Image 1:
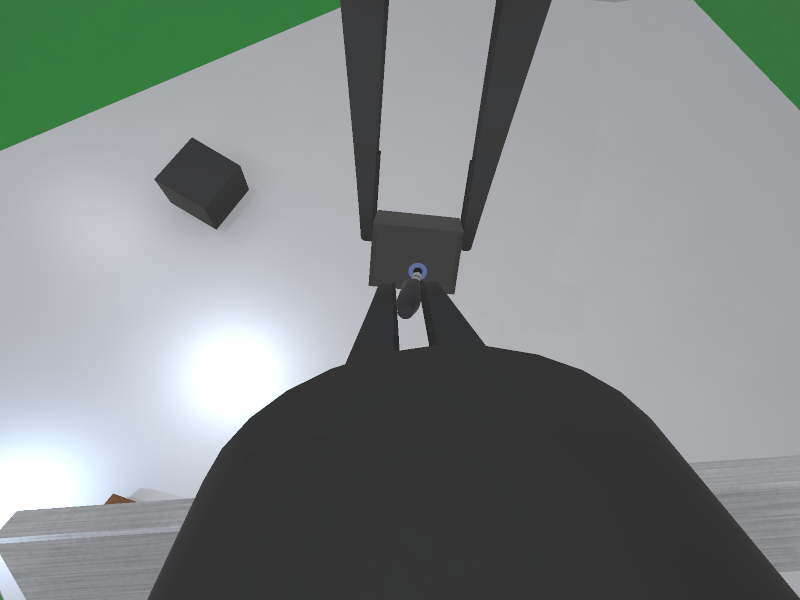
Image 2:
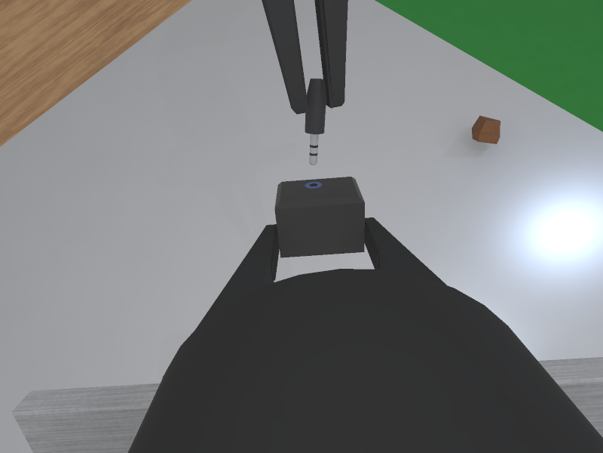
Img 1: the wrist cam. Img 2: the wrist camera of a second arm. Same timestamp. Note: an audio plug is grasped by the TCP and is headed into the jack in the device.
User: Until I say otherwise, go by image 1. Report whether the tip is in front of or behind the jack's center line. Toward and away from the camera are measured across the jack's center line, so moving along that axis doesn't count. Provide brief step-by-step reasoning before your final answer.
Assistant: Image 1: tip at (417, 275), jack at (417, 271)
Image 2: tip at (313, 164), jack at (313, 185)
Let g be the gap along the axis, d the offset away from image 1's camera, and s the offset to the right in image 1
s ≈ -0.2 mm
In image 1 it looks 1.6 mm out along the axis: 0.34 g + 0.94 d = 1.6
In image 2 it looks 9.2 mm out along the axis: 0.93 g + 0.36 d - 0.04 s = 9.2
Solving: g = 10.7 mm, d = -2.2 mm
So: In front

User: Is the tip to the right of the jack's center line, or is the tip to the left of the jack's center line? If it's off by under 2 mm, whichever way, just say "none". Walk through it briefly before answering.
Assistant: Tip at (417, 275), jack at (417, 271)
Gap along the axis ≈ 10.7 mm
Pushed straight in, it lands at (417, 266)
Its miss has a component of 0.5 px to the left
Scale that way ≈ 2.36 px/mm
Offset = 0.5 / 2.36 = 0.2 mm
So: none

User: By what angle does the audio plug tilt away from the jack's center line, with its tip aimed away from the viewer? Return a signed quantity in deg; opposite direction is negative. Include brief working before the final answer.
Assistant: If it were straight, the audio plug would be seen about 21° from end-on
It's seen about 22° from end-on
Its tail end leans 22 - 21 = 1° away from the viewer, so its tip points toward the viewer
So: -1

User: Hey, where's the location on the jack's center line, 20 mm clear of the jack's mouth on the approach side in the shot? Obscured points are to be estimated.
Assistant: (417, 289)

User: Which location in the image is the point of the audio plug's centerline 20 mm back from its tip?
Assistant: (410, 294)

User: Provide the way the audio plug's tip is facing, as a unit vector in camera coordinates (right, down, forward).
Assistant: [0.15, -0.40, 0.90]

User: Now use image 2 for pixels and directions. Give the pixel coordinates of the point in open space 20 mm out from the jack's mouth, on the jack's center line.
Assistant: (310, 142)

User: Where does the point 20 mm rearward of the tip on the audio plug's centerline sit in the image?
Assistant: (315, 117)

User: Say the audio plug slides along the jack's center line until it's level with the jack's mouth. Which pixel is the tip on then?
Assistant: (314, 186)
